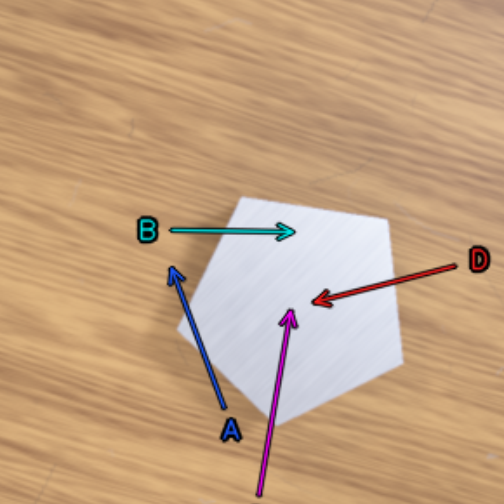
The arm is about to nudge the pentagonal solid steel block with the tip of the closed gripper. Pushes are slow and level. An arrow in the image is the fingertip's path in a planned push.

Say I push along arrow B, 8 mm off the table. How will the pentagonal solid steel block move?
It slides, and turns clockwise by about 30° (seen from above).
